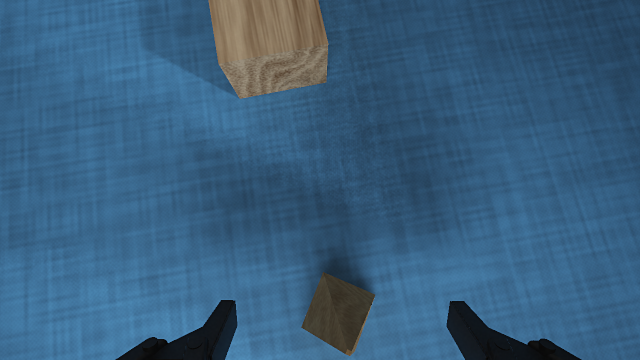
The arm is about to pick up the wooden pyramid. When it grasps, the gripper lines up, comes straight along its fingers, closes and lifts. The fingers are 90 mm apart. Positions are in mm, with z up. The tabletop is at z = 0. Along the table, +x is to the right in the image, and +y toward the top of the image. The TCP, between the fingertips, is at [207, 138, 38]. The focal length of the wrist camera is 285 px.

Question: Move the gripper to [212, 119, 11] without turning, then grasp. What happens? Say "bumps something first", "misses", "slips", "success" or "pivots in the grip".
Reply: success

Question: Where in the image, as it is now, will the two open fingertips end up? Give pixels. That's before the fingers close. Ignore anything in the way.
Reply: [260, 337] and [436, 338]

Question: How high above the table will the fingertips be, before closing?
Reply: 11 mm

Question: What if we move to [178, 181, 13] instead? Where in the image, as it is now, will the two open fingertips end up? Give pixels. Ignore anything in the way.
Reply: [201, 215] and [368, 215]

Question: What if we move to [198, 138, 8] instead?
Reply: [236, 296] and [406, 297]

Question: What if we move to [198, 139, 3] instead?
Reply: [238, 292] and [402, 293]

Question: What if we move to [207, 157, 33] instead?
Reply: [242, 264] and [439, 265]
